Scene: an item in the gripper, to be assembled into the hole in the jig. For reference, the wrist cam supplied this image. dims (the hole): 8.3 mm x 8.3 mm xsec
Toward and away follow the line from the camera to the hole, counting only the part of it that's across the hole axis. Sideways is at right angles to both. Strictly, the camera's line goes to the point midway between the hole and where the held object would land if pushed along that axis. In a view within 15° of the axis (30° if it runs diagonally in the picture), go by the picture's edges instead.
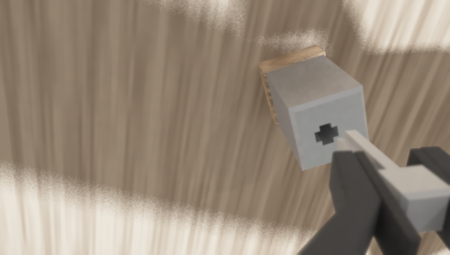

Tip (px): (348, 141)
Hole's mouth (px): (326, 134)
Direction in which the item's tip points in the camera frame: [-0.11, -0.38, 0.92]
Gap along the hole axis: 21 mm
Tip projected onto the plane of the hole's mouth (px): (324, 111)
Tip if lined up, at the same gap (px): (351, 166)
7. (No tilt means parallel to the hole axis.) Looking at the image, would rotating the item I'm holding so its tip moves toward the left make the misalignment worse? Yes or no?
Yes
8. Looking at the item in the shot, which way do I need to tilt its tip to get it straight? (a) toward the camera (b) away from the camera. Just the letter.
a
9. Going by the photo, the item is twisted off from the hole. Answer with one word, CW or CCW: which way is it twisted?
CW
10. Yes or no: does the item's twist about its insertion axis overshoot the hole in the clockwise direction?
Yes
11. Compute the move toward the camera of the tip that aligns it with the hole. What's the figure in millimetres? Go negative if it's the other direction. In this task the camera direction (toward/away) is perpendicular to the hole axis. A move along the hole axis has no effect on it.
-8
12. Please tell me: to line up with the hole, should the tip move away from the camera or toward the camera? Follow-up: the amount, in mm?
Away, 8 mm
